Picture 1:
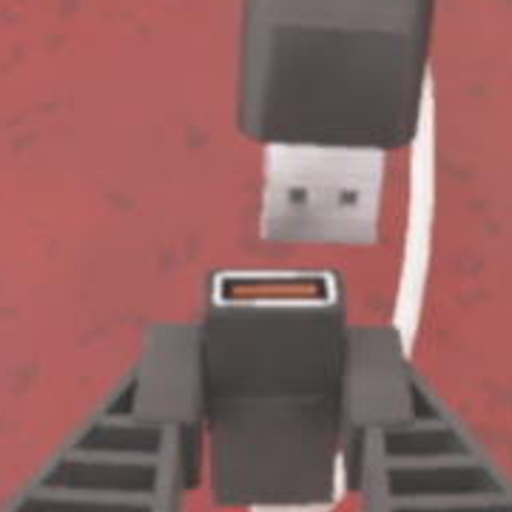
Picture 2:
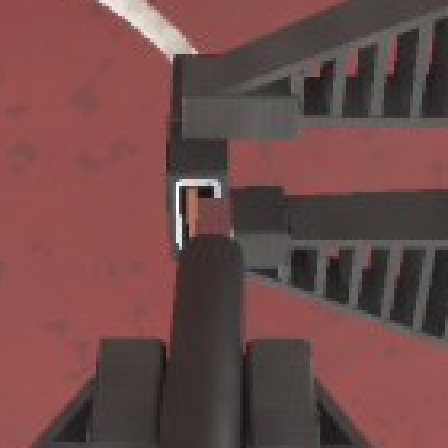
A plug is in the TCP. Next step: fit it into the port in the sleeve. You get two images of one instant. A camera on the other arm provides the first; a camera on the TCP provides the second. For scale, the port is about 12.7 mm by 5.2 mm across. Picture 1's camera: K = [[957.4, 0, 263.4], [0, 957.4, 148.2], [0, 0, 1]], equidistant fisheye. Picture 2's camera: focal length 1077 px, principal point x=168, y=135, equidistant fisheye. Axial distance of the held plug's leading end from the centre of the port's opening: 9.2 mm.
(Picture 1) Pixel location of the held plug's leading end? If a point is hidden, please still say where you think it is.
x=317, y=232
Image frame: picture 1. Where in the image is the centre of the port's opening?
x=274, y=288
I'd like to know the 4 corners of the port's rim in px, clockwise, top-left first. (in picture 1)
x=219, y=276, x=327, y=275, x=331, y=301, x=219, y=302
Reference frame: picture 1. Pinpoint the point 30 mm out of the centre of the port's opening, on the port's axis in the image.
x=276, y=45
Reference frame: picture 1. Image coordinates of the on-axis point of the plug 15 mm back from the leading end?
x=329, y=105
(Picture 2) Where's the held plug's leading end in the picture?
x=215, y=235
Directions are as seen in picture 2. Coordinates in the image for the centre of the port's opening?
x=198, y=219
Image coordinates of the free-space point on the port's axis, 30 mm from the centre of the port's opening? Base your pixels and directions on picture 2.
x=195, y=373
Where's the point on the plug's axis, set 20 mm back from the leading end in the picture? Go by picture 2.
x=209, y=335
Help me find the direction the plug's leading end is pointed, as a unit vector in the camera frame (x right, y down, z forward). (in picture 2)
[0.07, -0.50, 0.86]
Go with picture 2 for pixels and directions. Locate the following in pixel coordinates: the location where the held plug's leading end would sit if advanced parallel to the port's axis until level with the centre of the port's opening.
x=215, y=193
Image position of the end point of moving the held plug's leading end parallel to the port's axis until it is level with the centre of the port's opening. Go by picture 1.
x=314, y=300
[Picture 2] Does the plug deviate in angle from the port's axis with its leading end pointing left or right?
Right
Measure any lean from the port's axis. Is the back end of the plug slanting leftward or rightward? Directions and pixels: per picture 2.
It slants leftward.
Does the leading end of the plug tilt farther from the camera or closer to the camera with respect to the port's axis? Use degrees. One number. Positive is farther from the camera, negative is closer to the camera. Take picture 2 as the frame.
3
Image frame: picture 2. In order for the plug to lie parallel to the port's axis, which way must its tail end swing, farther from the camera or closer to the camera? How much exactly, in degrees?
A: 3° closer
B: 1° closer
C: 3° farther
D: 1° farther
C
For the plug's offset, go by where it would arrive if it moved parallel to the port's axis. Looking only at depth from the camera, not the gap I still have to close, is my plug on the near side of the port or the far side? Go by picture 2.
It's on the near side.
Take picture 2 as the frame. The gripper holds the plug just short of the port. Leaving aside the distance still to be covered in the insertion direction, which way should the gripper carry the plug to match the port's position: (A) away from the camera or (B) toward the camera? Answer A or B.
A
